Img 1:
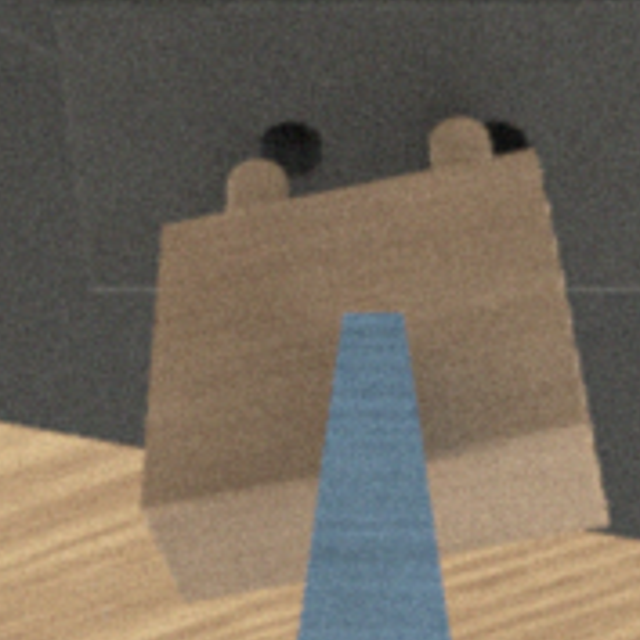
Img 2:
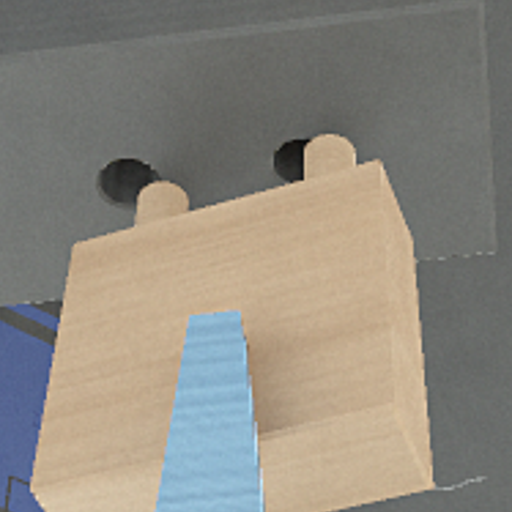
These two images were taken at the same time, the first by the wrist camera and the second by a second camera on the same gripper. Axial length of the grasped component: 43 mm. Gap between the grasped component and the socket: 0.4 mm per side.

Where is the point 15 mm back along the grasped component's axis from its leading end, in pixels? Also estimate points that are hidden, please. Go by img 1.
(363, 267)

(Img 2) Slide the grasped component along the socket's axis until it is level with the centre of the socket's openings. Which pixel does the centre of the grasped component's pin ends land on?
(245, 169)

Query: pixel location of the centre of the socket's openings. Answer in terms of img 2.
(215, 174)

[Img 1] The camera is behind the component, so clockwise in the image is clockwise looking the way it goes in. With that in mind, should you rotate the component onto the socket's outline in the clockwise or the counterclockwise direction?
Rotate it in the clockwise direction.

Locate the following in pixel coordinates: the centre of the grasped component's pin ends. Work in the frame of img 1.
(357, 158)

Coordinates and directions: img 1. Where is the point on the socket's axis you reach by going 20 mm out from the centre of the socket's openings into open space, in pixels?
(396, 300)

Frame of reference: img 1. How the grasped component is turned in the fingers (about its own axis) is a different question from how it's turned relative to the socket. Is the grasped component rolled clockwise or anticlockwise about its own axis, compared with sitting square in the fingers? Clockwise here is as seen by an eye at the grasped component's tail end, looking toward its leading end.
Anticlockwise

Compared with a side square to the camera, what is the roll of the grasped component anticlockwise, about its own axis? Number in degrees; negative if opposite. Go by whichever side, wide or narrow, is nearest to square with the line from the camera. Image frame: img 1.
11

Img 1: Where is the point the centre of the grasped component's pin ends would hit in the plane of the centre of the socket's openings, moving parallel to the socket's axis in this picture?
(357, 152)

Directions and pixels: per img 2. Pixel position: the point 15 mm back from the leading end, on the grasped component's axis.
(241, 270)

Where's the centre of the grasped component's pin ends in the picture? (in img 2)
(245, 175)

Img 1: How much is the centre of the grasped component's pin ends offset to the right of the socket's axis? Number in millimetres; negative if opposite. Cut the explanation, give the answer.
-3.2

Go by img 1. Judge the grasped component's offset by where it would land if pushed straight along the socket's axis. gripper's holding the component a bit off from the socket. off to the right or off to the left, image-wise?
to the left

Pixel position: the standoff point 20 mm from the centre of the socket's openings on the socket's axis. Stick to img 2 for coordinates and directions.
(213, 302)

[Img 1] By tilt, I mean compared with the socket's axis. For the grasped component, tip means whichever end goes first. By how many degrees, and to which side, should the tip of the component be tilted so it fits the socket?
2° to the right

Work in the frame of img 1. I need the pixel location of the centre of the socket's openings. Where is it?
(393, 151)

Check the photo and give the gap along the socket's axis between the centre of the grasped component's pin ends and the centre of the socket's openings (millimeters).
0.9 mm

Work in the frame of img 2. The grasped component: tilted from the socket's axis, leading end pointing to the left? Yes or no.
No

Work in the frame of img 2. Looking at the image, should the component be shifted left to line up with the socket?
Yes

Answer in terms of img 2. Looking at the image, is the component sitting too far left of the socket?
No
